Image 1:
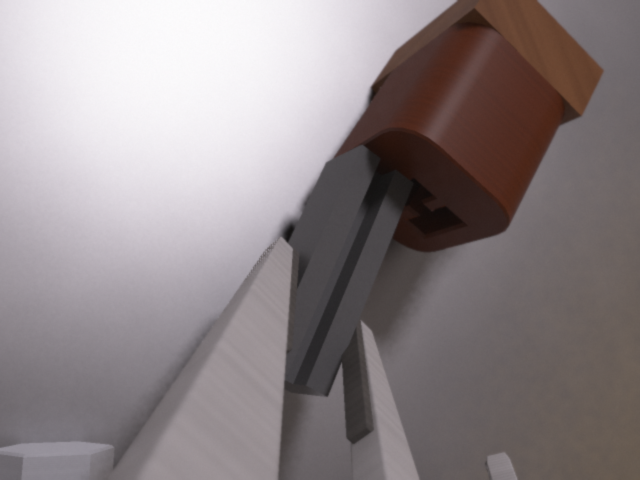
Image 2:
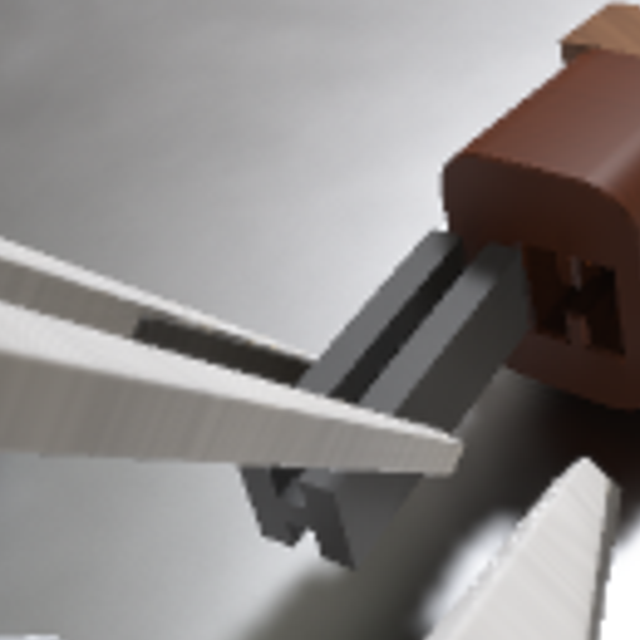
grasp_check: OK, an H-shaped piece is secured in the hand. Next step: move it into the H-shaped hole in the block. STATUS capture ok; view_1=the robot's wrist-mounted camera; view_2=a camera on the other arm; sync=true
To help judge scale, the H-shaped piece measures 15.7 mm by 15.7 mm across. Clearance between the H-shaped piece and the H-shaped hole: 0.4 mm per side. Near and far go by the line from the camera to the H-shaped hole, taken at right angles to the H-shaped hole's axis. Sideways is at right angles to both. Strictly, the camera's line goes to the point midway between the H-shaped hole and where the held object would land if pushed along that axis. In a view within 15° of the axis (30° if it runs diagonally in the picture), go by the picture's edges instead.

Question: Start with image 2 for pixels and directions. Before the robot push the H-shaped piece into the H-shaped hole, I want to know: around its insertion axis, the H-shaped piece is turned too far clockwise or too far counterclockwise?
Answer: Too far clockwise
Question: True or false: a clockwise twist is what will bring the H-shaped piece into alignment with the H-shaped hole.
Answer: False
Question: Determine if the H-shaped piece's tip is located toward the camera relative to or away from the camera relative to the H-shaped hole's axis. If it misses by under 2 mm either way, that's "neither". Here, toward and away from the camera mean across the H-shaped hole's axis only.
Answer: Away
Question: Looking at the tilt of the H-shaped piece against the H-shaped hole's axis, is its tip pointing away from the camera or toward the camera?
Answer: Away
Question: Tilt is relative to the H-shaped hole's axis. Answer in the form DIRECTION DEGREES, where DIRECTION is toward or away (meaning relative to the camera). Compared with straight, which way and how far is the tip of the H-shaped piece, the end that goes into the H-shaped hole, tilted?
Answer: away 6
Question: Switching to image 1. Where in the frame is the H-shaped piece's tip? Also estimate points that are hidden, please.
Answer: (368, 172)
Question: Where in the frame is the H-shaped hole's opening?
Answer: (419, 210)
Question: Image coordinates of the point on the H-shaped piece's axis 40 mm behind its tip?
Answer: (302, 324)
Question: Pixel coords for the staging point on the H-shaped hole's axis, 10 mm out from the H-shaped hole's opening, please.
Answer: (400, 242)
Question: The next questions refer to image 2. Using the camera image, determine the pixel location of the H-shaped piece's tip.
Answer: (480, 279)
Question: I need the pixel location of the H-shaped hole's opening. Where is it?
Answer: (569, 301)
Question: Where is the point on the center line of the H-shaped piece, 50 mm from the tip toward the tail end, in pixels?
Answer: (305, 502)
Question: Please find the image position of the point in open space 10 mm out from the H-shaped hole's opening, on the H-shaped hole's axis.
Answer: (532, 340)
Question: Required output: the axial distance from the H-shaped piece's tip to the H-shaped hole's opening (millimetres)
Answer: 1 mm
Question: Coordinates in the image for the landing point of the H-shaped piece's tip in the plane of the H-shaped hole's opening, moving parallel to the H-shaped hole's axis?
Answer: (485, 274)
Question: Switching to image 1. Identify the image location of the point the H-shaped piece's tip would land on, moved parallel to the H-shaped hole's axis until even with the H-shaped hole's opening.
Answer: (371, 167)
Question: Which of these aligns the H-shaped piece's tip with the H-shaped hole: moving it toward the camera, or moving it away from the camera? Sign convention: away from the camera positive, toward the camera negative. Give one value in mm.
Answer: 6
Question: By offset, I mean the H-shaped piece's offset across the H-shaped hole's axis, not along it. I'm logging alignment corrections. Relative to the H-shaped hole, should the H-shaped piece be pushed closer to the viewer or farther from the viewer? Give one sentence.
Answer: It should be pushed farther from the viewer.
